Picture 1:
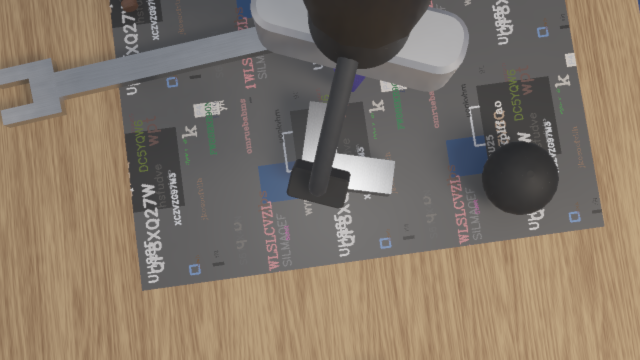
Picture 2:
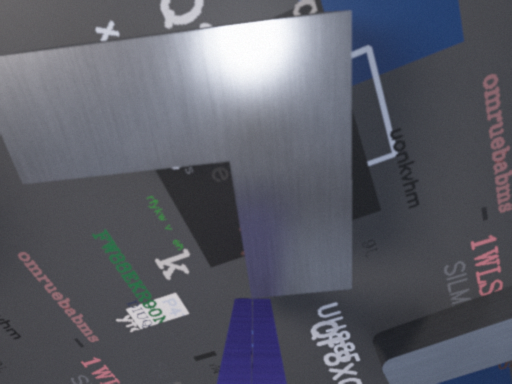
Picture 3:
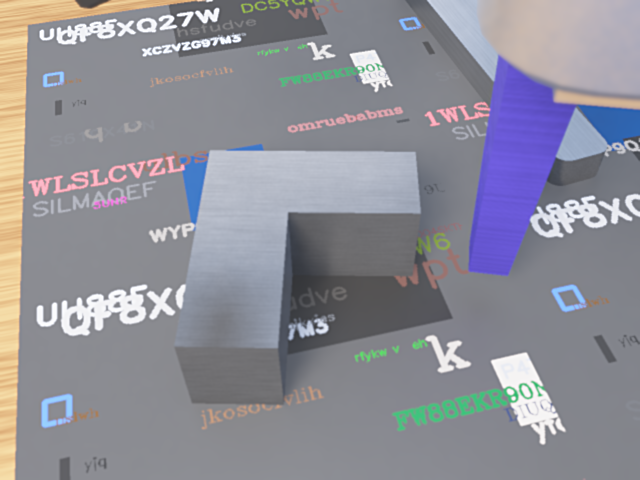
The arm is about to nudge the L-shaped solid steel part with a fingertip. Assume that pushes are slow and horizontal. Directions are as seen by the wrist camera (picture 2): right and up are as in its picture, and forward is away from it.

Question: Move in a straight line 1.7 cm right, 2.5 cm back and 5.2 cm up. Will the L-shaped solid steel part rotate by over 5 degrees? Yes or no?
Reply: Yes

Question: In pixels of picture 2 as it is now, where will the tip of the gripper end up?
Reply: (307, 167)

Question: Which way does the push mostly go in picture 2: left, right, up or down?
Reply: up
